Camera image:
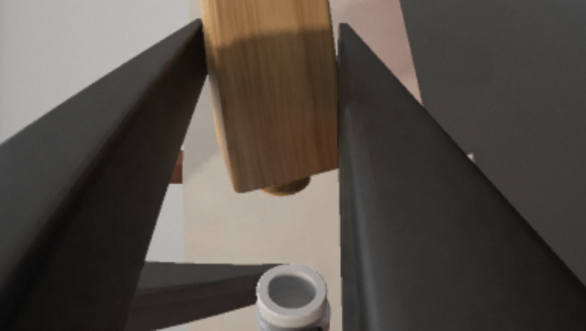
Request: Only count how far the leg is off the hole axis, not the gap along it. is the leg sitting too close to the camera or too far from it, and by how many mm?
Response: too far from the camera, 1.9 mm
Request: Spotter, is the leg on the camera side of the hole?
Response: No
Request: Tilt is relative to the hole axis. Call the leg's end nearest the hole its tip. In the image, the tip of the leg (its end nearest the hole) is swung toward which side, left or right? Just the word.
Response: right
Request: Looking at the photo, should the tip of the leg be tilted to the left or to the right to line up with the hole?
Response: To the left.
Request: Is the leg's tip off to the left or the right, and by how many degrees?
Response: The right, 6°
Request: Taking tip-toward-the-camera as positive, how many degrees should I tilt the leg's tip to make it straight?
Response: -5 degrees
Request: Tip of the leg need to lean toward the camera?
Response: No
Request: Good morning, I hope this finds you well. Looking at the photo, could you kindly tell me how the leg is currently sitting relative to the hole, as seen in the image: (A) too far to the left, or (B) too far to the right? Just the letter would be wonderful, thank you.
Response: A
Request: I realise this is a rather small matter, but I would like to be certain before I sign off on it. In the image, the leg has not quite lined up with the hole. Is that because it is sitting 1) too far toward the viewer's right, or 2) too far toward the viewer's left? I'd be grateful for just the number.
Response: 2
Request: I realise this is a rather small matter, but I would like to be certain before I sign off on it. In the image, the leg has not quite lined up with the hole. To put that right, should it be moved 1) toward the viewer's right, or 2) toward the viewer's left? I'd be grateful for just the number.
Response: 1
